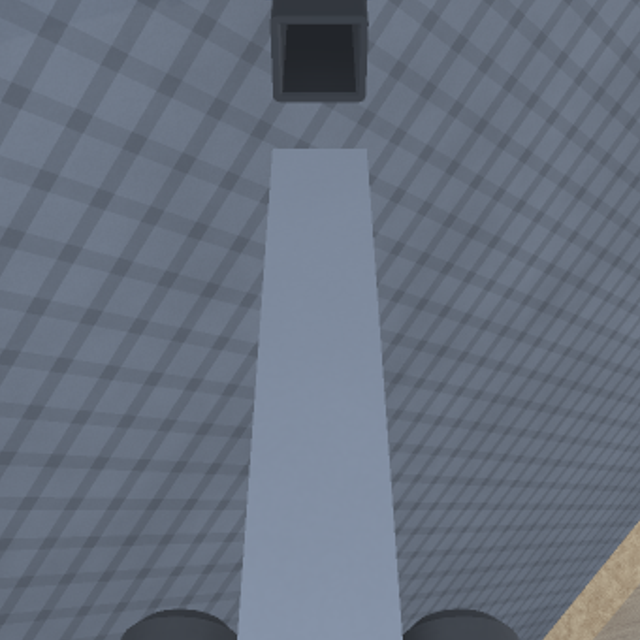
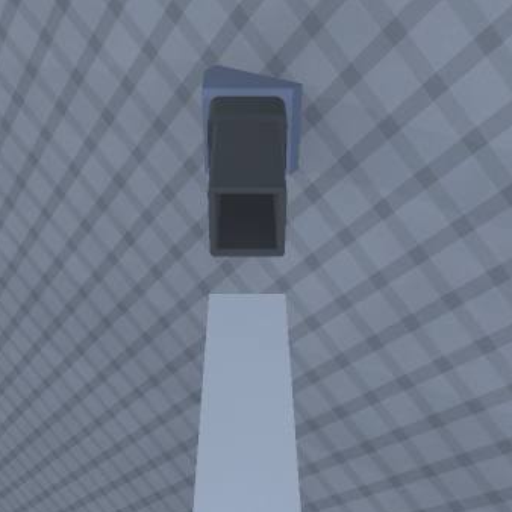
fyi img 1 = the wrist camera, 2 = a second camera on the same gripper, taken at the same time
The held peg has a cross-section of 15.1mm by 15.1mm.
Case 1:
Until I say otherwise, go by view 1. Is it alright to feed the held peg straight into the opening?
Yes. It's lined up and straight, so guide it straight in.

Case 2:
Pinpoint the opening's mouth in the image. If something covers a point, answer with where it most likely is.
(319, 60)

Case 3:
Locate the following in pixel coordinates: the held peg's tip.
(319, 183)

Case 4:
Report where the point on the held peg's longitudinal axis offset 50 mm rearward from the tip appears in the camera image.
(319, 421)

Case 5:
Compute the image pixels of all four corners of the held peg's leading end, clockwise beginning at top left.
(279, 150), (360, 150), (358, 214), (281, 214)

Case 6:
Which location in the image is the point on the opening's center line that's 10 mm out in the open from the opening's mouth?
(319, 85)

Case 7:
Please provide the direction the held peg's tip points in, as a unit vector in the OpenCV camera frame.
[0.00, -0.64, 0.76]

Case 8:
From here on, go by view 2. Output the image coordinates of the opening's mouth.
(247, 223)

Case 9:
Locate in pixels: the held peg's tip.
(247, 321)

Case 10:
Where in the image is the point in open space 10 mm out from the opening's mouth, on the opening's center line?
(247, 243)

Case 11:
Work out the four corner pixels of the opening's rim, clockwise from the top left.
(216, 195), (278, 195), (277, 250), (217, 250)

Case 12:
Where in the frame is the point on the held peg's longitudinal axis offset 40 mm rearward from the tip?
(247, 464)

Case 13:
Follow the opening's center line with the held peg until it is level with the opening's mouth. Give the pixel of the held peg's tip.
(247, 223)

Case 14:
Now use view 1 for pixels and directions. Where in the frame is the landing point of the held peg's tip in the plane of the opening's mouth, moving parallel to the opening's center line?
(319, 60)
